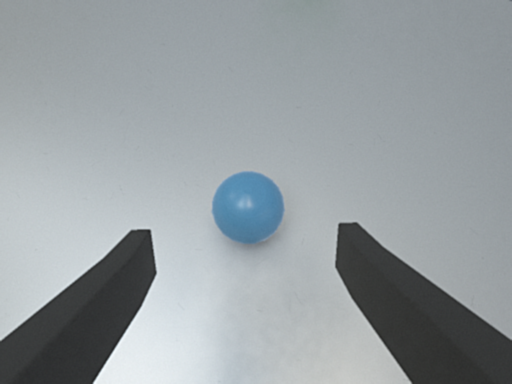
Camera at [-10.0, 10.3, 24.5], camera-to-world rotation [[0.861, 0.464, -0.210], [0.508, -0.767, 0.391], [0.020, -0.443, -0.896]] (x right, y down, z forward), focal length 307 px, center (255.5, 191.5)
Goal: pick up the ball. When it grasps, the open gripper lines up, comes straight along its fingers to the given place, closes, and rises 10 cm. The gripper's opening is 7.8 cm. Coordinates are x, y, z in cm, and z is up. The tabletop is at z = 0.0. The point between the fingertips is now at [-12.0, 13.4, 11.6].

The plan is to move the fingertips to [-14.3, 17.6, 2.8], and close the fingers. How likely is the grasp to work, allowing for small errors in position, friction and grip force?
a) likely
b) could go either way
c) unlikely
a

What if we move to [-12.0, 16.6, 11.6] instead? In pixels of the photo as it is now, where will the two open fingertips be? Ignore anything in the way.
[199, 192] and [364, 188]

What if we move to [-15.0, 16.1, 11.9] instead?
[139, 168] and [304, 164]

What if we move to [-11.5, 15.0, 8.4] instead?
[197, 247] and [342, 242]

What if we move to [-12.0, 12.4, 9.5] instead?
[154, 280] and [317, 274]

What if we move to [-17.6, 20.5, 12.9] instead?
[150, 73] and [300, 71]

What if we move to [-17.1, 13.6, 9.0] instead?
[95, 213] and [241, 209]

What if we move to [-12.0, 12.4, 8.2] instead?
[160, 286] and [312, 280]

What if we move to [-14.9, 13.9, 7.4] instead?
[140, 238] and [275, 233]
